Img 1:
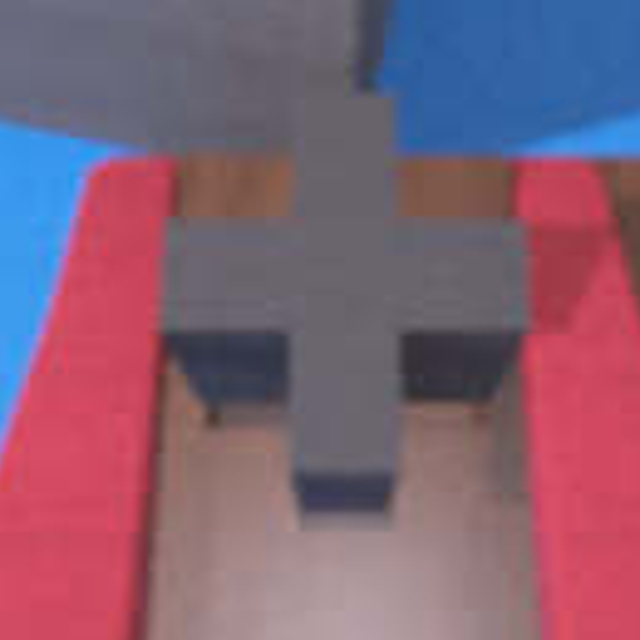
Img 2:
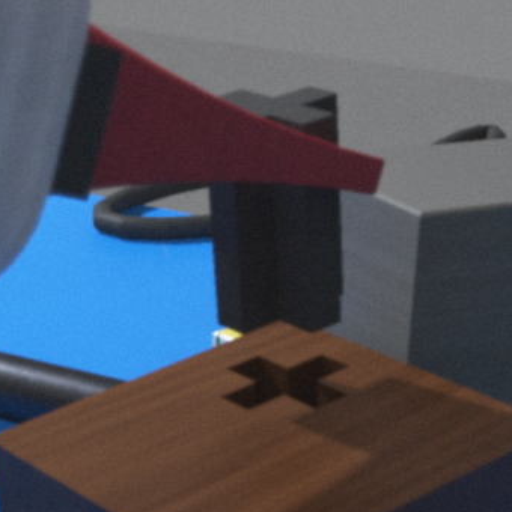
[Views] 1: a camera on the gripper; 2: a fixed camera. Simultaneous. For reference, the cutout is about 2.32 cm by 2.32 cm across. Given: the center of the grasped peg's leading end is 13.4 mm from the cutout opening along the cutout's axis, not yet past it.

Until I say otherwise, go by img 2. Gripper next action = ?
It's lined up and straight, so slide it straight in.
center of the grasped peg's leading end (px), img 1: [344, 357]
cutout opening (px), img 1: [346, 380]
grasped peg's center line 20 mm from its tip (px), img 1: [344, 315]
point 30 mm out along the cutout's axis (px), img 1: [346, 321]
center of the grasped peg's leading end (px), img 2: [281, 309]
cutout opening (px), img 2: [286, 381]
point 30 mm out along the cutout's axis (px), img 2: [277, 216]
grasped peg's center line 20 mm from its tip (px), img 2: [275, 196]
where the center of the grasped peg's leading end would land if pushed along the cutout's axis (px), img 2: [284, 381]
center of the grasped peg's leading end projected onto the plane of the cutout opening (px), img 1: [344, 381]
